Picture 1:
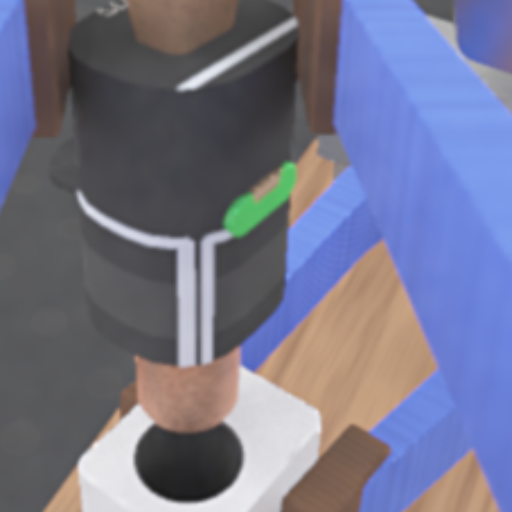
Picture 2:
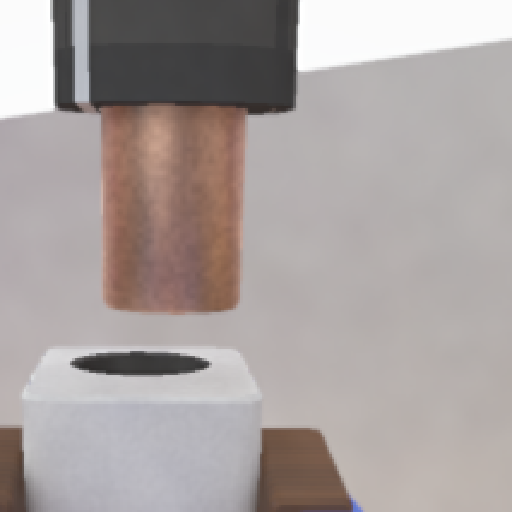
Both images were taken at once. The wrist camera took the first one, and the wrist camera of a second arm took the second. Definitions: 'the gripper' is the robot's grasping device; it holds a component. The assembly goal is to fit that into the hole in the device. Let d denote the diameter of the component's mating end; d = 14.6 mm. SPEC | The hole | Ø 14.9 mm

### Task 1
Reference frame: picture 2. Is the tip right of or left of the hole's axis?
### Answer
Right
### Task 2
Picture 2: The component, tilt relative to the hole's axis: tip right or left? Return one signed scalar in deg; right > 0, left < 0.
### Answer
0
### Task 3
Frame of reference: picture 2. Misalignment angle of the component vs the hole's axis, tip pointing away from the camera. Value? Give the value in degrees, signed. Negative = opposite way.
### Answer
0
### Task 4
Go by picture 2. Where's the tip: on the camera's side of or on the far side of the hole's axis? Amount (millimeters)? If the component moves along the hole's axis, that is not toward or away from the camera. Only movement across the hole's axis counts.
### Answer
Camera's side, 3.9 mm
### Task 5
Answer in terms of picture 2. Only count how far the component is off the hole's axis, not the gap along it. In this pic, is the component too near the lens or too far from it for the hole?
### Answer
Too near
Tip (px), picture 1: (188, 393)
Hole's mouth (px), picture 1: (188, 455)
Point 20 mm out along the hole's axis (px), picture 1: (187, 351)
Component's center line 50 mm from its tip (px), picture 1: (185, 90)
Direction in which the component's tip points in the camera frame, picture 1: [-0.01, 0.88, 0.47]
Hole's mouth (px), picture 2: (140, 363)
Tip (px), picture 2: (171, 305)
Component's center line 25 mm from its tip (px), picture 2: (174, 42)
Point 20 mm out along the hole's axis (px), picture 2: (140, 171)
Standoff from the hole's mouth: 6.8 mm
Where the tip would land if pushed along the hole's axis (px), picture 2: (170, 369)
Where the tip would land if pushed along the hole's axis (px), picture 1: (188, 426)
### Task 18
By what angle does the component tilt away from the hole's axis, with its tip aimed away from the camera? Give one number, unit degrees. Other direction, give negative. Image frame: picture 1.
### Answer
0
